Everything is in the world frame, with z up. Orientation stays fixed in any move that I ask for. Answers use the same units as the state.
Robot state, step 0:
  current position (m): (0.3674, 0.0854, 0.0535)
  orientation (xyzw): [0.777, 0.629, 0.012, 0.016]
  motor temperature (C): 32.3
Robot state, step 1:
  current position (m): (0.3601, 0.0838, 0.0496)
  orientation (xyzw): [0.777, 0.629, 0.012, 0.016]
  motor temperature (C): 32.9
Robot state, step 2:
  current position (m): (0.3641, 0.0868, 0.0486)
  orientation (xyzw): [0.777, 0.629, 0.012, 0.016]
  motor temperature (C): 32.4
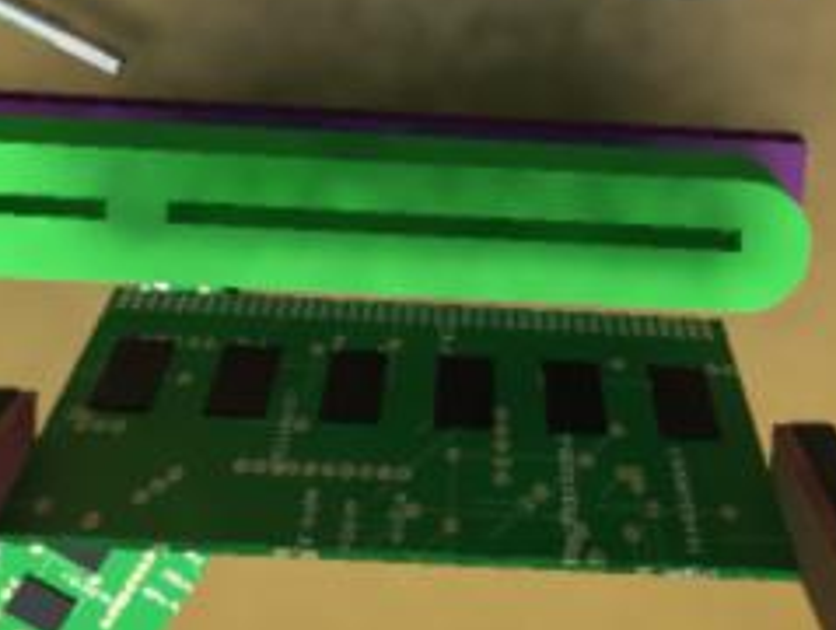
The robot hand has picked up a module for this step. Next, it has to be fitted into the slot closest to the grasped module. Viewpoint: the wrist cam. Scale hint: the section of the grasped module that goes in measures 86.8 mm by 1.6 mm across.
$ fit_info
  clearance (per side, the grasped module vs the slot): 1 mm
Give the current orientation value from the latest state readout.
[0.777, 0.629, 0.012, 0.016]
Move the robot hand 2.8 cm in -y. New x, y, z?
(0.3641, 0.0588, 0.0486)
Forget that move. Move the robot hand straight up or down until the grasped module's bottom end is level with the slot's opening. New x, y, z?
(0.3641, 0.0868, 0.0382)
